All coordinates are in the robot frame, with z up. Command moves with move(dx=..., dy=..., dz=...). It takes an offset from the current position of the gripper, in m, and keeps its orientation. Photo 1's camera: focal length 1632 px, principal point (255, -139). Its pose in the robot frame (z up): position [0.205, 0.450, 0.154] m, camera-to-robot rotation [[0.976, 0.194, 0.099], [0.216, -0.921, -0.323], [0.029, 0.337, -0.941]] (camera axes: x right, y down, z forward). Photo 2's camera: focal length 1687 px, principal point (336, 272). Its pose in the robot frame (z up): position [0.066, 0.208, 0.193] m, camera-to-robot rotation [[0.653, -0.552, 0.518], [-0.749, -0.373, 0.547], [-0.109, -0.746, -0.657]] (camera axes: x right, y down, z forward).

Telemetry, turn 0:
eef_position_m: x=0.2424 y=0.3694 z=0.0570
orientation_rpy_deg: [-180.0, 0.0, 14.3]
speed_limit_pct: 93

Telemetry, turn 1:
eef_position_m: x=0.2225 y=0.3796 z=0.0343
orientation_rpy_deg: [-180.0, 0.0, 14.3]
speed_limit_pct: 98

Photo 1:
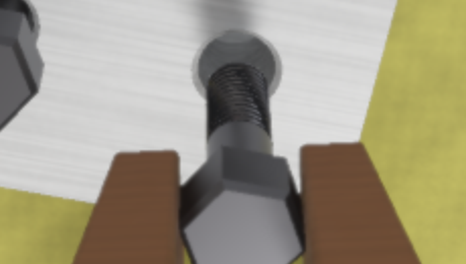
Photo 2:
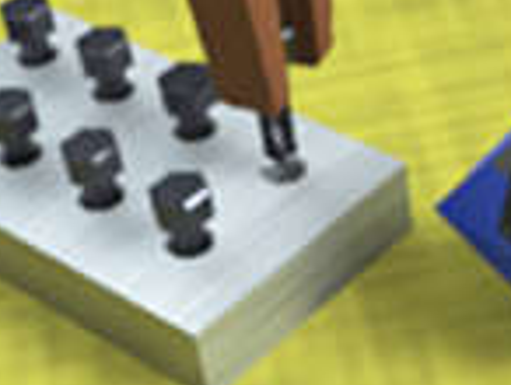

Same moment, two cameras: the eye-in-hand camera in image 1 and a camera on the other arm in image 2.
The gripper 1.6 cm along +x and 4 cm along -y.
move(dx=0.0160, dy=-0.0400, dz=0.0000)

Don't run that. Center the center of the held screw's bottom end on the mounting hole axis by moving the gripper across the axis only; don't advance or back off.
move(dx=0.0000, dy=0.0000, dz=0.0000)

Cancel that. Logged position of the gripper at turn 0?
x=0.2424 y=0.3694 z=0.0570

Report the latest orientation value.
[-180.0, 0.0, 14.3]
